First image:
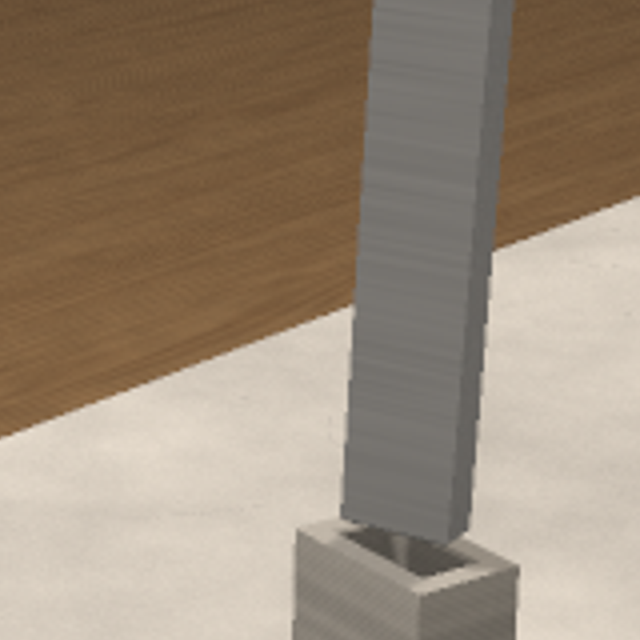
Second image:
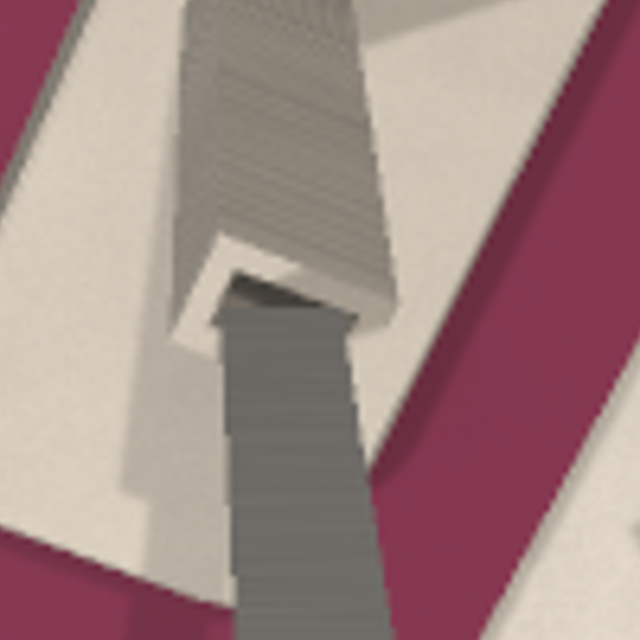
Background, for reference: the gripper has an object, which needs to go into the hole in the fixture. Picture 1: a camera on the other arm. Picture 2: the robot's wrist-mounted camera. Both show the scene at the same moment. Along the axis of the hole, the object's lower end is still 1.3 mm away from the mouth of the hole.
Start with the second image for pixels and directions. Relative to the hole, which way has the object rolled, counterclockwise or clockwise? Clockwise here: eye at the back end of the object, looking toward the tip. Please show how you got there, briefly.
Across its tip, its midline runs from (221, 329) to (341, 328)
Matched to the hole, that would run from (226, 307) to (335, 350)
So it's rolled about 24° counterclockwise
Answer: Counterclockwise
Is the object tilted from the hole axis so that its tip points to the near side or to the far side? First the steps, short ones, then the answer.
Tip at (281, 329)
30 mm back along its center line: (303, 551)
If it were straight, that would be at (294, 565)
The difference has a component of 13.1 px to the near side
At about 15.8 px/mm, that's 13.1 / 15.8 = 0.8 mm
Its back end leans asin(0.8 / 30) = 2° that way, so its tip points to the far side
Answer: Far side
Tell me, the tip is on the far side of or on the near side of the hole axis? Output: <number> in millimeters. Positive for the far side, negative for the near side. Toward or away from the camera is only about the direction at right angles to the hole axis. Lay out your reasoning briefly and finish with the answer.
The second image: tip at (281, 329), hole at (284, 322)
The first image: tip at (404, 527), hole at (405, 546)
Let g be the gap along the axis, d the offset away from the second image's camera, and s the offset to the right in the second image
s ≈ -0.2 mm
In the second image it looks 0.4 mm out along the axis: 0.43 g + 0.9 d = 0.4
In the first image it looks 1.3 mm out along the axis: 0.92 g - 0.37 d - 0.15 s = 1.3
Solving: g = 1.3 mm, d = -0.2 mm
Answer: -0.2
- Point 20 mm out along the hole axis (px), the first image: (417, 259)
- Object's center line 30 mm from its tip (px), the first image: (437, 84)
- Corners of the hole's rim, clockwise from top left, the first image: (338, 531), (388, 518), (474, 561), (423, 576)
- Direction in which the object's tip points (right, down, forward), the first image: [-0.02, 0.94, 0.35]
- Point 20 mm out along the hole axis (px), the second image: (292, 468)
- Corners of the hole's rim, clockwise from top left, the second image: (235, 271), (358, 319), (331, 372), (210, 325)
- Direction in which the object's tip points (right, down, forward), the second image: [-0.03, -0.31, 0.95]
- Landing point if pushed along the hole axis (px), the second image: (281, 320)
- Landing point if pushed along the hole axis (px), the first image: (403, 545)
